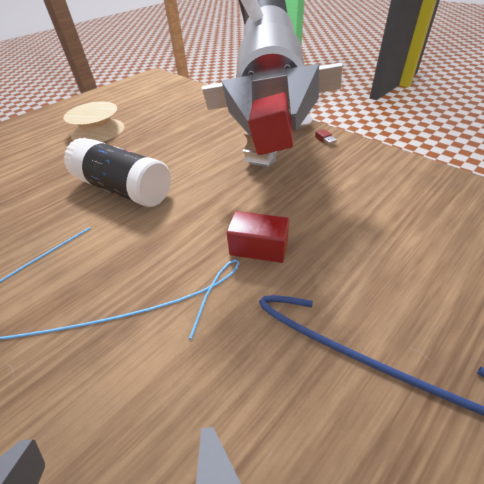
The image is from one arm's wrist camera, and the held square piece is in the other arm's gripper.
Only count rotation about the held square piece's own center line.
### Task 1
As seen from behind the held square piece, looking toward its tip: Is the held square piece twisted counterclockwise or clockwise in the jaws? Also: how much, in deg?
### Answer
Clockwise, 7°
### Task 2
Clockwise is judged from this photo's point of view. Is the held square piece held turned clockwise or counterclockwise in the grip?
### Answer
Counterclockwise
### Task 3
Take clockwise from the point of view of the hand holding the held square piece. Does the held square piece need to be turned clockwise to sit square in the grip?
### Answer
No
